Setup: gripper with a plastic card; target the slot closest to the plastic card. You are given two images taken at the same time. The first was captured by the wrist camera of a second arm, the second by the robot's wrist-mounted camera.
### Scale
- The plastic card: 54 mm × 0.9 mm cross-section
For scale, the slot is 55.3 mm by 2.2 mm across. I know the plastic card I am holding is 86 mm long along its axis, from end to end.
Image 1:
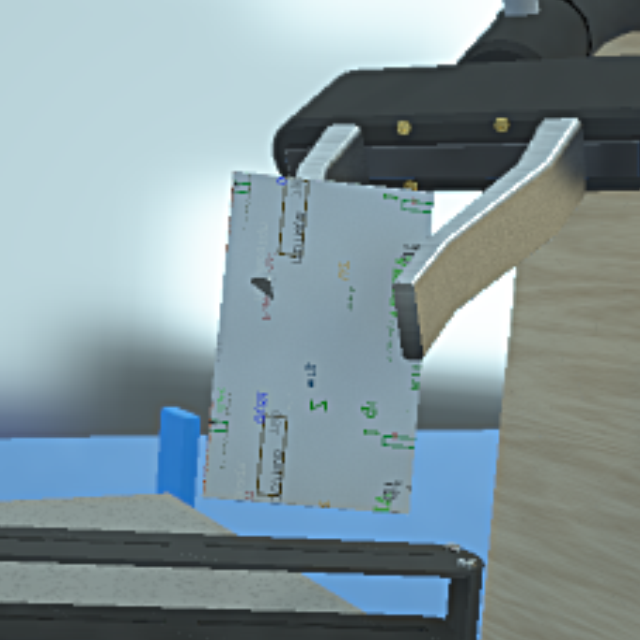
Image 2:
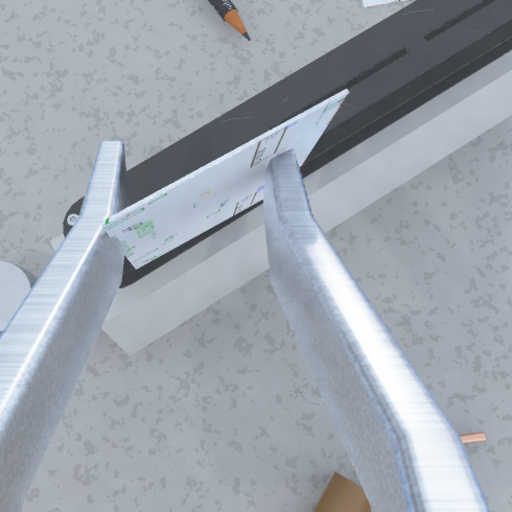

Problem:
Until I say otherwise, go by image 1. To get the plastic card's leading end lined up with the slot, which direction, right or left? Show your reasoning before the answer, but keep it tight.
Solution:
Bottom at (306, 506), slot at (319, 549)
Gap along the axis ≈ 6.1 mm
Pushed straight in, it lands at (304, 528)
Its miss has a component of 16.8 px left
Scale that way ≈ 3.99 px/mm
Offset = 16.8 / 3.99 = 4.2 mm
Final answer: Right

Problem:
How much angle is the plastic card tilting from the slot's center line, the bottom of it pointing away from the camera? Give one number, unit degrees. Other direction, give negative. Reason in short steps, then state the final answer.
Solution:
If it were straight, the plastic card would be seen about 77° from end-on
It's seen about 86° from end-on
Its upper end leans 86 - 77 = 9° farther from the camera, so its bottom points closer to the camera
Final answer: -9

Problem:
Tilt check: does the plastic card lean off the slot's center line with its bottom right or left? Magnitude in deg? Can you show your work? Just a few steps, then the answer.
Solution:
Bottom at (306, 506)
50 mm back along its center line: (322, 315)
If it were straight, that would be at (321, 314)
The difference has a component of 1.3 px right
At about 3.86 px/mm, that's 1.3 / 3.86 = 0.3 mm
Its upper end leans asin(0.3 / 50) = 0° that way
Final answer: 0°

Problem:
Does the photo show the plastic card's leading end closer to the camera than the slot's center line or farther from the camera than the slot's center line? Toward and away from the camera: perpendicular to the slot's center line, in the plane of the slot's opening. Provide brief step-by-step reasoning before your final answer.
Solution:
Image 1: bottom at (306, 506), slot at (319, 549)
Image 2: bottom at (212, 225), slot at (178, 186)
Let g be the gap along the axis, d the offset away from image 1's camera, and s the offset to the right in image 1
s ≈ -4.2 mm
In image 1 it looks 10.8 mm out along the axis: 0.96 g + 0.27 d = 10.8
In image 2 it looks -13.9 mm out along the axis: 0.36 g - 0.91 d - 0.19 s = -13.9
Solving: g = 6.0 mm, d = 18.5 mm
Final answer: Farther

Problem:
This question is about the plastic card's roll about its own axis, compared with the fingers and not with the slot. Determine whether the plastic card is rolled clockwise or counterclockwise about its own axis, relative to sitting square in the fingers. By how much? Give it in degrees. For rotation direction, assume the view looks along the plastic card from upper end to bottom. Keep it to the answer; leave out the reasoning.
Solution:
Counterclockwise, 29°

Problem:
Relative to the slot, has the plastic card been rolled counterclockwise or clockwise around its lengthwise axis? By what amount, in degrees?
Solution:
Clockwise, 3°

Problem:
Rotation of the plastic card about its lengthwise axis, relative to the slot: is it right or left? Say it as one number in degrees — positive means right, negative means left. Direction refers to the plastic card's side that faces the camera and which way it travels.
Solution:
-3
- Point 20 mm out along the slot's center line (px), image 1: (326, 468)
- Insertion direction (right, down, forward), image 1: [-0.08, 0.99, 0.08]
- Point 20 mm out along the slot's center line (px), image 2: (173, 162)
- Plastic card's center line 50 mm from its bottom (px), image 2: (219, 193)
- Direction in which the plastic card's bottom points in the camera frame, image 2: [-0.01, 0.19, 0.98]
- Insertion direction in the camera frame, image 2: [0.05, 0.33, 0.94]
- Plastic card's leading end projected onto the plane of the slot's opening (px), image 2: (213, 231)
